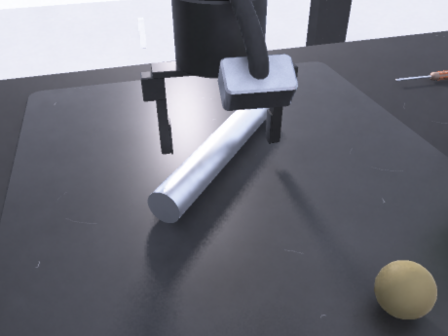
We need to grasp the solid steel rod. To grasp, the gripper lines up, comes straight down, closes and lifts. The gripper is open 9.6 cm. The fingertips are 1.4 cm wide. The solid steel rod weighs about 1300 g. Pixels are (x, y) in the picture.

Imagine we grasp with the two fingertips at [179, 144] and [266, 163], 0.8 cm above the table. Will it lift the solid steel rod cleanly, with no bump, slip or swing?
Yes.
